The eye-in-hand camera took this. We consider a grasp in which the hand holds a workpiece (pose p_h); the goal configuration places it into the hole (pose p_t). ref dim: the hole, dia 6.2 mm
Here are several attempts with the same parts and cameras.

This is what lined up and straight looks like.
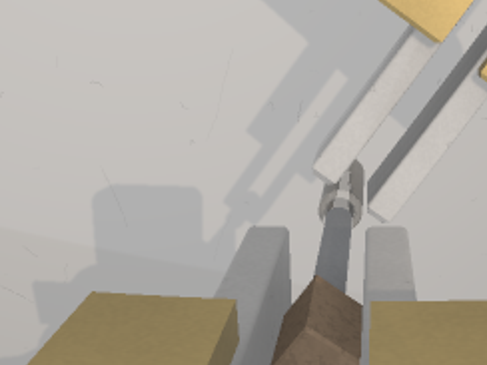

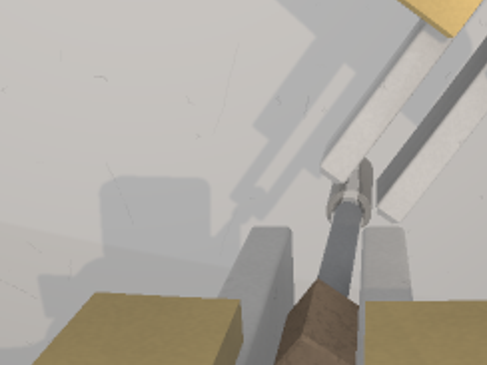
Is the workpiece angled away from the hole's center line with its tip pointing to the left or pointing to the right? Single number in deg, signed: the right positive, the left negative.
1
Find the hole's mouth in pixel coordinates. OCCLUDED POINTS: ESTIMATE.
(348, 212)

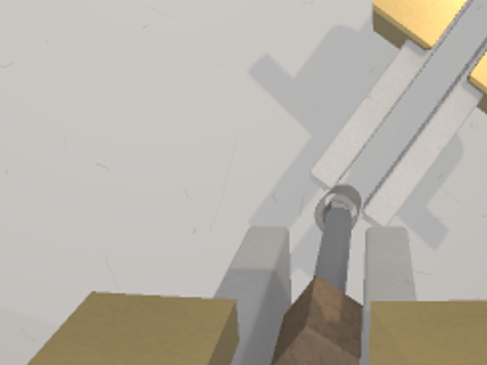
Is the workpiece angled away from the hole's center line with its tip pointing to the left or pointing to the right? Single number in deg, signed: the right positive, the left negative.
0
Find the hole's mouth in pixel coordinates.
(335, 215)

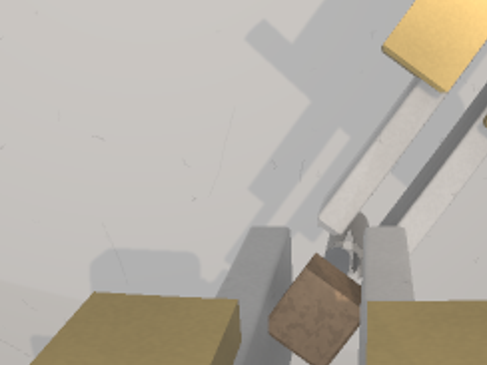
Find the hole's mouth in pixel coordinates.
(345, 262)

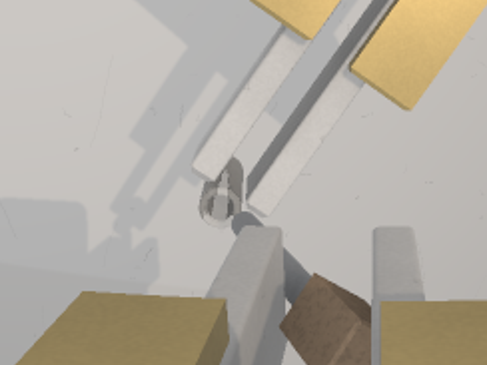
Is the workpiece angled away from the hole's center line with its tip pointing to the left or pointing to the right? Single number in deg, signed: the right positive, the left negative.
-15
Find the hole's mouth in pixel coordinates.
(220, 208)

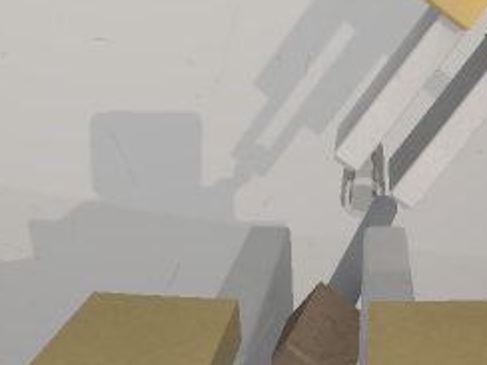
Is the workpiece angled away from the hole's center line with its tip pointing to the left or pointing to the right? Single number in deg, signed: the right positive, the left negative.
11
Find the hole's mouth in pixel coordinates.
(362, 199)

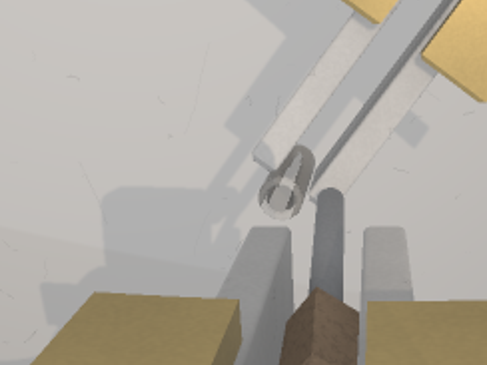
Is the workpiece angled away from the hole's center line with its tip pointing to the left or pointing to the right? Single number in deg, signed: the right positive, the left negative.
-4
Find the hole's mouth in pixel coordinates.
(280, 199)

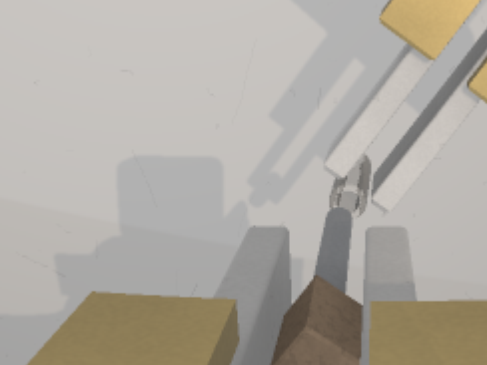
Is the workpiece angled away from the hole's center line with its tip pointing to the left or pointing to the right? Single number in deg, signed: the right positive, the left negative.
-1
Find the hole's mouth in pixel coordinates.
(347, 202)
